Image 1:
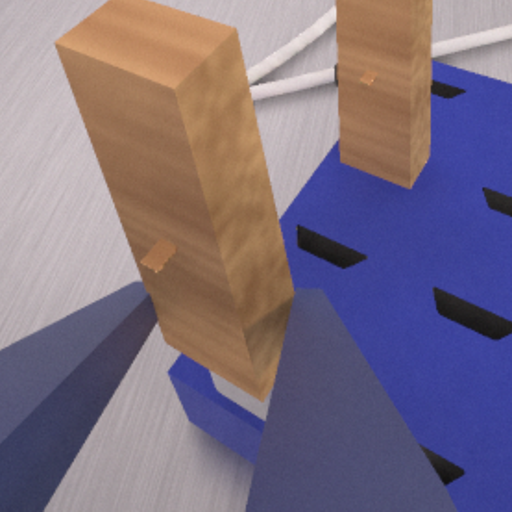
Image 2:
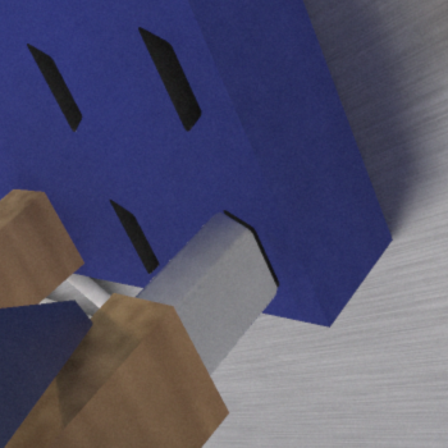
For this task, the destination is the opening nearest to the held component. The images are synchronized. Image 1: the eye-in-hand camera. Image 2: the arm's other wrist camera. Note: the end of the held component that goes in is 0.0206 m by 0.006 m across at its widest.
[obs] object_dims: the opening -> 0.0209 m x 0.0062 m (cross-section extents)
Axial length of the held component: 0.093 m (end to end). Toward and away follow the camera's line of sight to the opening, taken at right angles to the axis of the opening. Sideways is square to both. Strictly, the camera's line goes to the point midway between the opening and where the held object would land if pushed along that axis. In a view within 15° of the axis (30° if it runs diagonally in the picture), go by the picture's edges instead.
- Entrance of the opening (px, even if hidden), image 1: (251,363)
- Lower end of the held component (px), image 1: (250,394)
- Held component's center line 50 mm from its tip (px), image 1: (208,252)
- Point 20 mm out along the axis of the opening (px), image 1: (238,317)
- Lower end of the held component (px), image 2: (252,259)
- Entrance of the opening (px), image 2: (255,255)
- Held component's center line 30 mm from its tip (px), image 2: (141,387)
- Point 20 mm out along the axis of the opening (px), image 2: (191,329)
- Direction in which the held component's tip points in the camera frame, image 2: [0.59, -0.54, 0.60]
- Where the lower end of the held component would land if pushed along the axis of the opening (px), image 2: (275,232)
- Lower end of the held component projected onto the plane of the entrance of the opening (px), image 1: (255,410)
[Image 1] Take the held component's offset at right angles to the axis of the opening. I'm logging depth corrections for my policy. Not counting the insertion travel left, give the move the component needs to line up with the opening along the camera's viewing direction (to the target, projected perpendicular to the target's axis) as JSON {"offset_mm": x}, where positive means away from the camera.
{"offset_mm": 10.0}
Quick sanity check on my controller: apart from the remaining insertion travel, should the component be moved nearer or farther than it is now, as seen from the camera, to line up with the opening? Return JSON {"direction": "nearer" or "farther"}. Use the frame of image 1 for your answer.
{"direction": "farther"}
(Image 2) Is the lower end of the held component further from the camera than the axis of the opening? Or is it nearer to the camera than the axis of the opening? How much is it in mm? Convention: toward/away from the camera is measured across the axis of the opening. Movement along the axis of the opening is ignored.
Nearer, 10.2 mm
